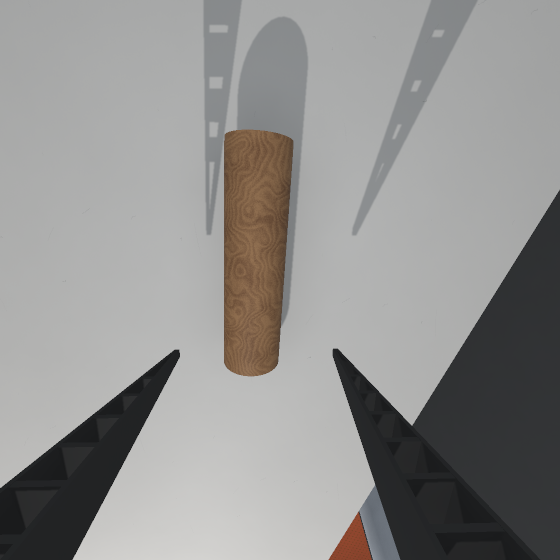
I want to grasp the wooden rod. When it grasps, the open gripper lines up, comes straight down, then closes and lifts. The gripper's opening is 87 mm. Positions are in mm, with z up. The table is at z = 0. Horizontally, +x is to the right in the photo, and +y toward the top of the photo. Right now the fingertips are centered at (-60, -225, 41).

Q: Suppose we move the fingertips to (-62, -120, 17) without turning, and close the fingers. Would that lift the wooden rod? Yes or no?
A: Yes

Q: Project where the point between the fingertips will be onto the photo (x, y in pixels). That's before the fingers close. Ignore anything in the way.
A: (251, 157)

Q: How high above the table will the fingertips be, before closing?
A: 17 mm
